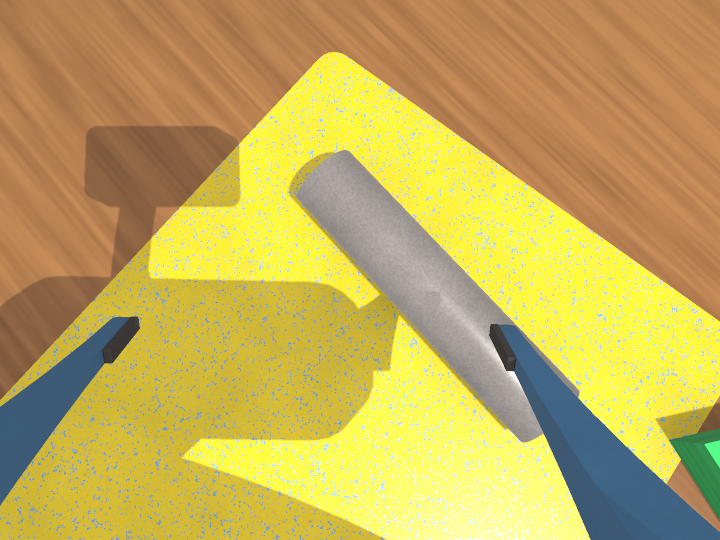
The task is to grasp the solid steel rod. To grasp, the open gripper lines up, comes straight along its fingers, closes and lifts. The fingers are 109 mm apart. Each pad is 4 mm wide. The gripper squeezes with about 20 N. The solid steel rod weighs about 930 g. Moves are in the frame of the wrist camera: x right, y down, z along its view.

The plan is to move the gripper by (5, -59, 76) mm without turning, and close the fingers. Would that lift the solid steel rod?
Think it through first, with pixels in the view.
Open fingertips: (219, 174) and (461, 180)
Their height above the table: 22 mm
Way in: clear.
The fingers overlap it by 14 mm from their tips.
They meet a corner or a slope.
That's too steep for friction to hold.
Answer: No

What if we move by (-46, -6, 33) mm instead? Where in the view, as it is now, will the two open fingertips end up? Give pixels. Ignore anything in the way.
(53, 297) and (346, 303)

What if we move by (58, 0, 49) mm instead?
(333, 310) and (604, 316)
